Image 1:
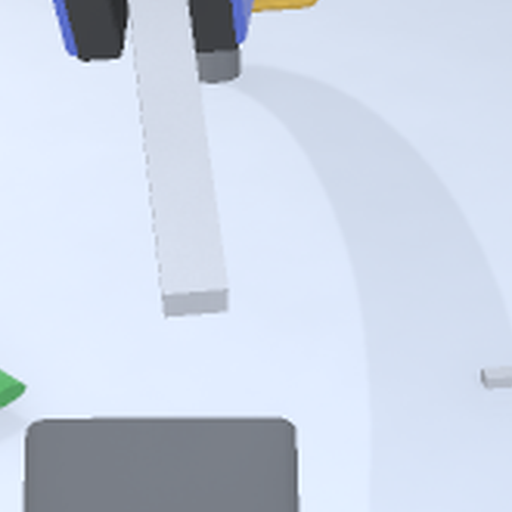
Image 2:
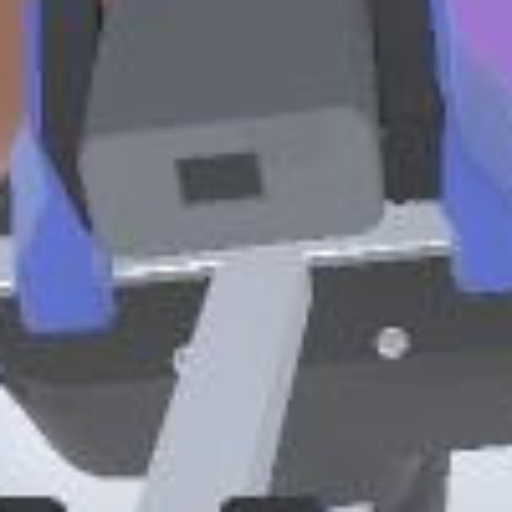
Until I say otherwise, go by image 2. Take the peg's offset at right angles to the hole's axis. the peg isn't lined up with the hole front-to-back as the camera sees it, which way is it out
forward, toward the camera
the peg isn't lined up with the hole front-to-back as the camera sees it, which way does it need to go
back, away from the camera
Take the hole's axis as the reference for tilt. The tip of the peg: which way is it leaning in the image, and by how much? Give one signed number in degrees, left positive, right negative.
-7°
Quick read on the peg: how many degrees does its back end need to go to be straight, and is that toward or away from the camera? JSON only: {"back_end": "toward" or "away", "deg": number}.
{"back_end": "away", "deg": 6}
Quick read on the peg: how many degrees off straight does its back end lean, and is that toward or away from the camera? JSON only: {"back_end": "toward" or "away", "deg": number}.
{"back_end": "toward", "deg": 6}
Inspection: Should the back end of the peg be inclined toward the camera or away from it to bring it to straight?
The back end should be inclined 6° away from the camera.
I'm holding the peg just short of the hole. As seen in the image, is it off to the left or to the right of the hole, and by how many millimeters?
To the right, 5.7 mm
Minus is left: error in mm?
5.7 mm
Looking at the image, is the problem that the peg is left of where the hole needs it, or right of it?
It's right of it.
